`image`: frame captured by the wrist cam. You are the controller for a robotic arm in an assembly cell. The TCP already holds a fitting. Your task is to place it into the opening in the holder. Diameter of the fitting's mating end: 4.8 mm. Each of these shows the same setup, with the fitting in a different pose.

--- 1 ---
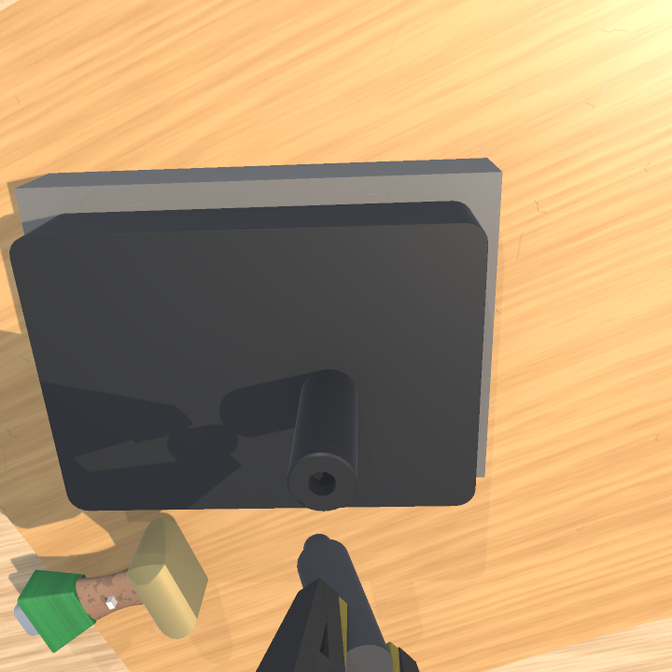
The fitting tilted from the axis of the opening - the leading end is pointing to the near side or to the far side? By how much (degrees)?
6.7° to the far side
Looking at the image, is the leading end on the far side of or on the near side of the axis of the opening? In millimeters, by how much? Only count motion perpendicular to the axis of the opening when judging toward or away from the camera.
5.7 mm to the far side
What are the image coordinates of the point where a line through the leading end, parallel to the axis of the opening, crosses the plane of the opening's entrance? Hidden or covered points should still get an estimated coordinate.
x=320, y=509

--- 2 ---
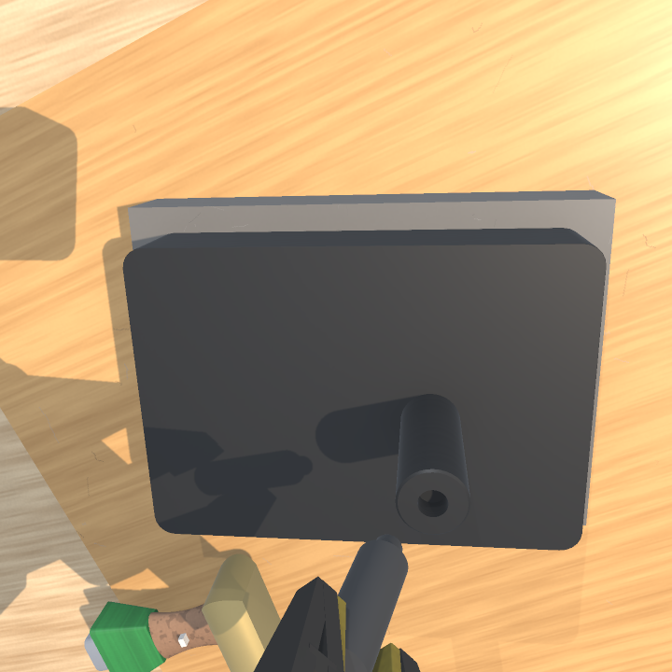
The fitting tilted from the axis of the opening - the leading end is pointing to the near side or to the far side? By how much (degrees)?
1.1° to the near side
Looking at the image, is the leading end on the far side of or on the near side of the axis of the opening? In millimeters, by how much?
7.0 mm to the far side
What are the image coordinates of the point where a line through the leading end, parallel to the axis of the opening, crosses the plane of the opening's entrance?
x=389, y=536

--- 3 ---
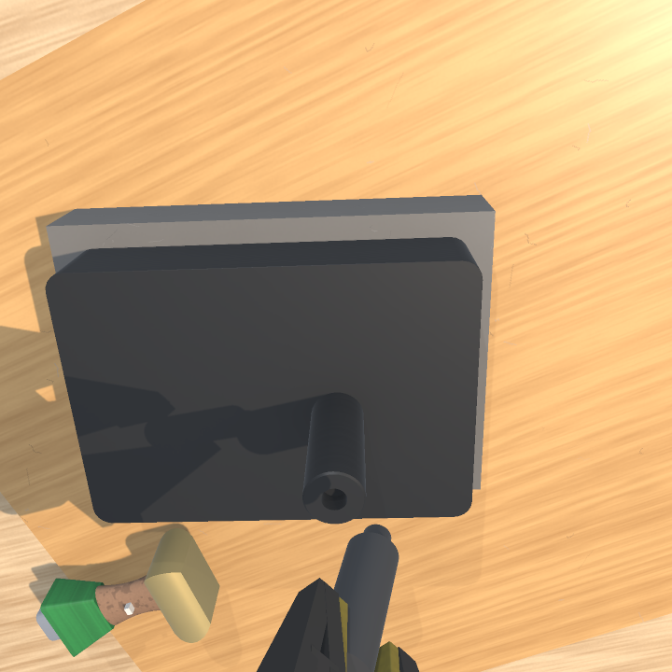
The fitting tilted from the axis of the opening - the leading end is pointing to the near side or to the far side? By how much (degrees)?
0.3° to the near side
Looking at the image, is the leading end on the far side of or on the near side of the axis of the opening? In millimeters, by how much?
6.4 mm to the near side
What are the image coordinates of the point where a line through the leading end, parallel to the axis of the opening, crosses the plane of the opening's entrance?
x=374, y=472

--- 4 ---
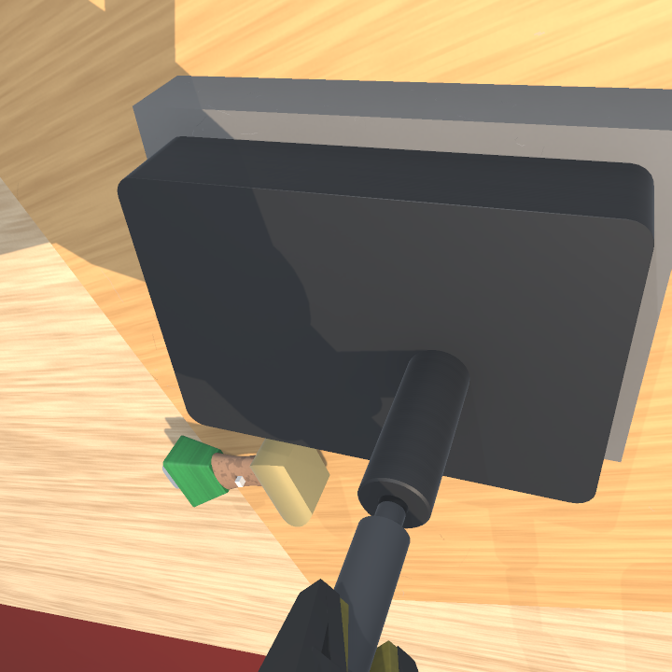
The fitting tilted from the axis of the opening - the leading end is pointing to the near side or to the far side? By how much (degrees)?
0.2° to the far side
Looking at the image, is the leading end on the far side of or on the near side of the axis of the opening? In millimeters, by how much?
0.1 mm to the near side
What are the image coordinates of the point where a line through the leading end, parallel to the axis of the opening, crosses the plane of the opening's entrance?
x=393, y=505

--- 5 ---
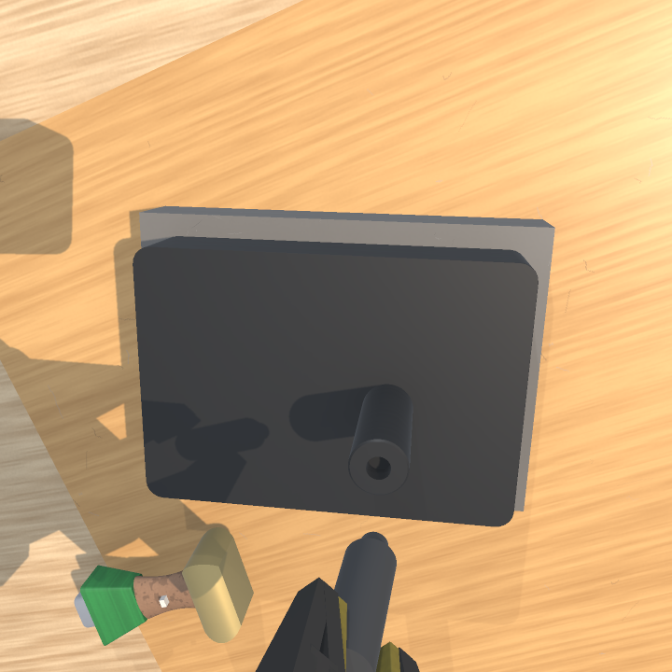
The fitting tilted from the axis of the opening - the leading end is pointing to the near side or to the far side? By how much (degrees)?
3.9° to the near side
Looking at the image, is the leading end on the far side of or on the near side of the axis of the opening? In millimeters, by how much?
1.2 mm to the far side
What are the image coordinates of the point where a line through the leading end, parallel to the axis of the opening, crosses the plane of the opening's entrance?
x=383, y=474
